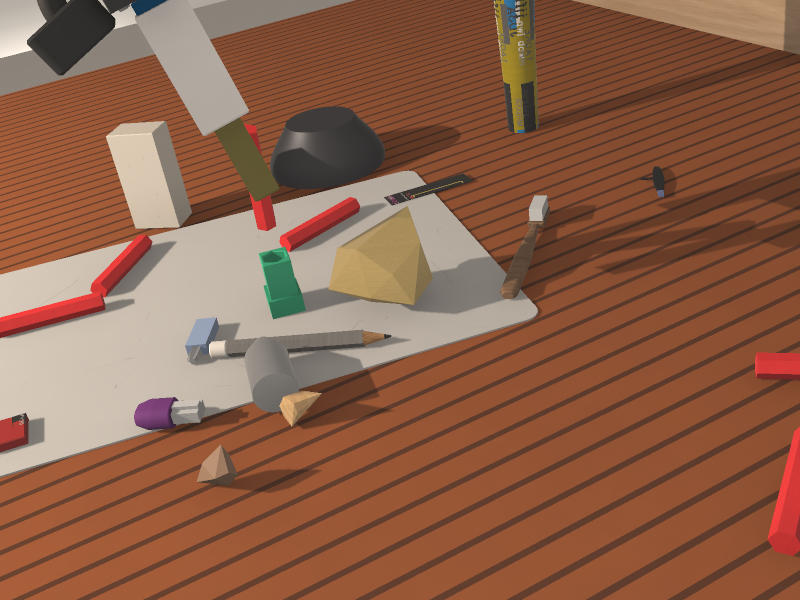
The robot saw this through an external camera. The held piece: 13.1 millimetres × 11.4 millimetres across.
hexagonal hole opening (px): x=274, y=256
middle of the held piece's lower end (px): x=266, y=224
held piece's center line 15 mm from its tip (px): x=262, y=205
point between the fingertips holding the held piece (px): x=263, y=187
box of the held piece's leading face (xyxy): [257, 217, 276, 231]
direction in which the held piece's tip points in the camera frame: [0.06, 0.68, 0.73]
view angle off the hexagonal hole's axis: 63°
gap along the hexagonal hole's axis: 20.8 mm
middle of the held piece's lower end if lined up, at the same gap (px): x=267, y=226
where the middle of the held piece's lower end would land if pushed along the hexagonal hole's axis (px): x=273, y=253

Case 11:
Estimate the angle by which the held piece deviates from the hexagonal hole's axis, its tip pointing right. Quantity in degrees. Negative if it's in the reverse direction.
-1

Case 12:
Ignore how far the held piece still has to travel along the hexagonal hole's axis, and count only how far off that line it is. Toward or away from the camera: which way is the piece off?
Away from the camera

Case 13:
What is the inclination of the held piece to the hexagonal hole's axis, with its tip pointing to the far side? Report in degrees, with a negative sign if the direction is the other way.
16

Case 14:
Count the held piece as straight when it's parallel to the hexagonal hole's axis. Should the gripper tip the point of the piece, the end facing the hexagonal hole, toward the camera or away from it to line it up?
Toward the camera
